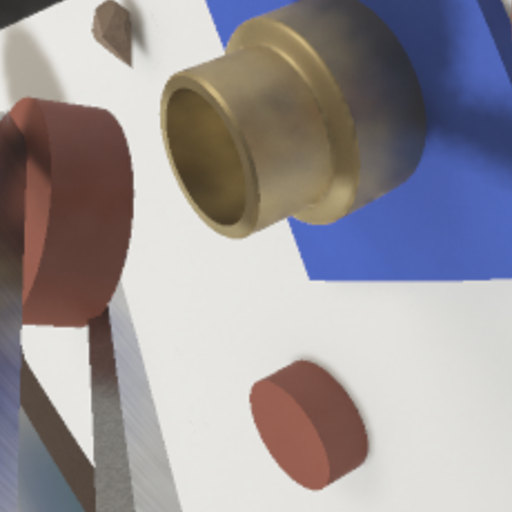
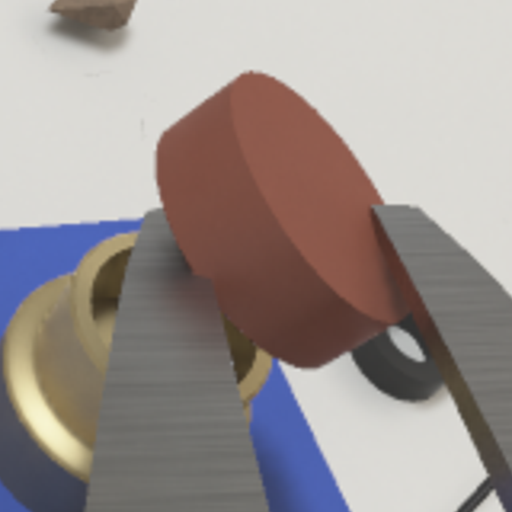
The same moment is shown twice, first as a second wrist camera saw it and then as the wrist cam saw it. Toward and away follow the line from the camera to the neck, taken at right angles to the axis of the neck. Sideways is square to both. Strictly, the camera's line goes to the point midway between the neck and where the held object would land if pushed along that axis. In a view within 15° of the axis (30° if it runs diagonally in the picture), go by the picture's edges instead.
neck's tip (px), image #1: [203, 157]
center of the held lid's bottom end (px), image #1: [85, 217]
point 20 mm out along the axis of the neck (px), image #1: [120, 189]
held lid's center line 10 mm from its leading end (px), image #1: [37, 212]
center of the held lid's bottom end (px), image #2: [250, 243]
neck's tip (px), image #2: [176, 318]
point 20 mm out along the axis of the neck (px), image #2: [223, 253]
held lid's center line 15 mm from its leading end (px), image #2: [324, 194]
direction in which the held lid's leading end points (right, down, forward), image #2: [-0.72, 0.53, 0.45]
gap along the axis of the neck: 30.6 mm
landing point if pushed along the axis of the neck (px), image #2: [174, 345]
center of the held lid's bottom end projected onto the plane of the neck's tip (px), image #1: [218, 167]
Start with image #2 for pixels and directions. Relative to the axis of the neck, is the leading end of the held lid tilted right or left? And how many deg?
left, 18°
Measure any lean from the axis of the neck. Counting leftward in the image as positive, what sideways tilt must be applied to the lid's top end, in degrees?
18°
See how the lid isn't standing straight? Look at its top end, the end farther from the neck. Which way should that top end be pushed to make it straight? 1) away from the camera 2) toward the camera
2
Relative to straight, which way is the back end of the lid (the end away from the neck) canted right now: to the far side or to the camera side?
Far side
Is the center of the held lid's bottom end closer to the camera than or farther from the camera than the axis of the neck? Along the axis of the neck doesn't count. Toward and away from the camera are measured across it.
closer
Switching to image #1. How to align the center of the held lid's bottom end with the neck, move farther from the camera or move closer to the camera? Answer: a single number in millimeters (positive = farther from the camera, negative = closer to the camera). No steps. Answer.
5.2
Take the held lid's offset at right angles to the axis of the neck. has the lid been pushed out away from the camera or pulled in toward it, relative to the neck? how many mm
pulled in toward the camera, 5.2 mm
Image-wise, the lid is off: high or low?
Low
